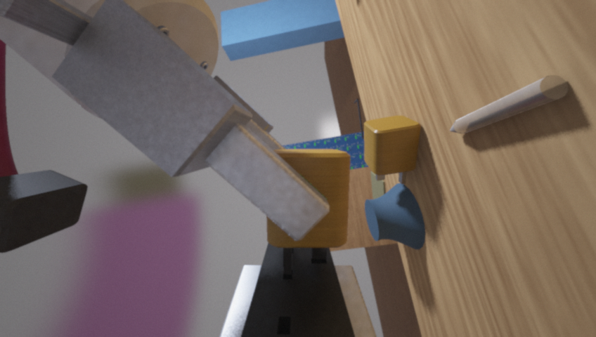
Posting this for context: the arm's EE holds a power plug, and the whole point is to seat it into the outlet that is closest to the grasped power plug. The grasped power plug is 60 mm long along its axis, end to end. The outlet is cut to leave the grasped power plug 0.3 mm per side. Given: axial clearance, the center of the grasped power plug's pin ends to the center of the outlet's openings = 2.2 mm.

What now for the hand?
It's lined up and straight, so push it straight in.
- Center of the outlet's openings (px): [305, 261]
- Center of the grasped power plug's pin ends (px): [305, 257]
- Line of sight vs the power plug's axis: 57°
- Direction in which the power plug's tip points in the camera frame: [0.00, 0.99, 0.15]
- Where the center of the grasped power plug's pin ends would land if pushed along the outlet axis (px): [305, 261]
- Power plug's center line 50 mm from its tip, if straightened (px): [306, 170]
